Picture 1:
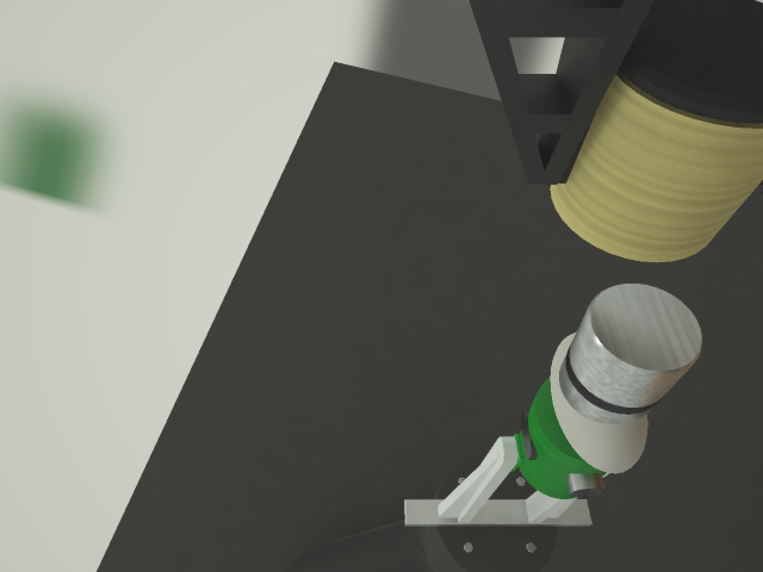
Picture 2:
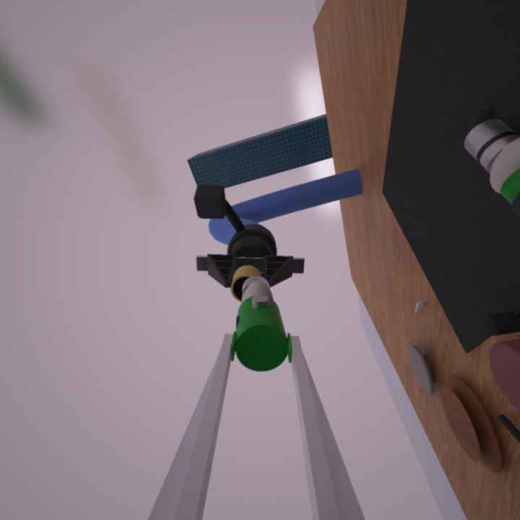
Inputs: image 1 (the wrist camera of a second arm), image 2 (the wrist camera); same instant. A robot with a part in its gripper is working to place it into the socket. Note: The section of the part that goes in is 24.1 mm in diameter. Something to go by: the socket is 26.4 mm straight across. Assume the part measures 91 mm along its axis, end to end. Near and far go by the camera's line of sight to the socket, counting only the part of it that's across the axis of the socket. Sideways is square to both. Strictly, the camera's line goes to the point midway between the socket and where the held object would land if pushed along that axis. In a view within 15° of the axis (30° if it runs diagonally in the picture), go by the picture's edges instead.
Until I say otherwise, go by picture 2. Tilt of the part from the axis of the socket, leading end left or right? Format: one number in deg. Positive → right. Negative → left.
-4
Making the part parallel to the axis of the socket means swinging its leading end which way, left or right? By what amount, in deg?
right, 4 degrees
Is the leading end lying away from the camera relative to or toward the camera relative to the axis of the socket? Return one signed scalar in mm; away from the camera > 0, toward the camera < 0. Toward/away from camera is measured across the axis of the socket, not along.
-13.3
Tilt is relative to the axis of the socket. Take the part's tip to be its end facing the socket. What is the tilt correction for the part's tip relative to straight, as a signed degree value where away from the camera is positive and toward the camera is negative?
-3°
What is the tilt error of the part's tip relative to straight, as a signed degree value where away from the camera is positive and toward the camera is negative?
+3°
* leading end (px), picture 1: (644, 324)
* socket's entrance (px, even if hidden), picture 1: (631, 199)
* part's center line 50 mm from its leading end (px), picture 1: (585, 413)
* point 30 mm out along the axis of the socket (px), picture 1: (579, 287)
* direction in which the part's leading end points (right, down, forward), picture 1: [-0.07, -0.60, -0.80]
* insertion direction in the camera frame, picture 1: [0.00, -0.57, -0.82]
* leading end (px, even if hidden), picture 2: (256, 288)
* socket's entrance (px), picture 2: (246, 289)
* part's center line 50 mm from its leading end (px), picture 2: (258, 314)
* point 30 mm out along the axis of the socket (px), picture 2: (243, 302)
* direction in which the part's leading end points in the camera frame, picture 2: [-0.05, -0.26, 0.96]
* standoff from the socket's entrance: 26.5 mm
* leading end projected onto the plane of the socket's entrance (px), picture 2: (257, 277)
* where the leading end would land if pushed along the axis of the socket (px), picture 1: (710, 248)
